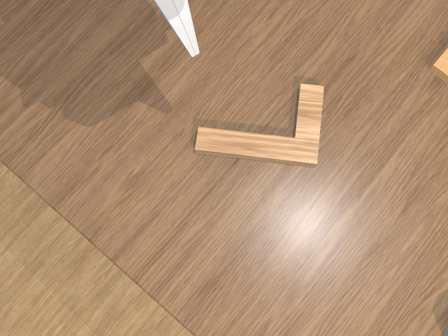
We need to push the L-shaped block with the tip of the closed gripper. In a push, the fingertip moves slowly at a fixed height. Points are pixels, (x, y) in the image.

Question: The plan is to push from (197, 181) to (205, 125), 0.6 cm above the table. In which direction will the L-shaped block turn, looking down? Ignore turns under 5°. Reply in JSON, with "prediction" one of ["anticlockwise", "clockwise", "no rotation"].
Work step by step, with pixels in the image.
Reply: In the image, it goes mostly up.
The center of mass is at (274, 136).
The push's line passes left of the center of mass.
Pushing up, left of the center of mass, turns it clockwise.
Answer: {"prediction": "clockwise"}
